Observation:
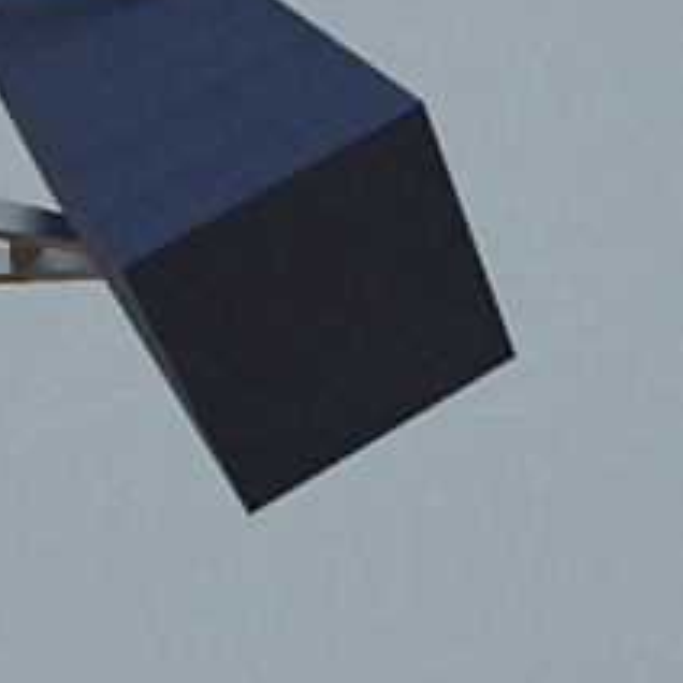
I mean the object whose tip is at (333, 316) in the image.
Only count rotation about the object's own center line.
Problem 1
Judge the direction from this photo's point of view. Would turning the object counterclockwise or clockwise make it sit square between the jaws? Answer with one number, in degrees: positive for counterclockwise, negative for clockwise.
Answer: -21
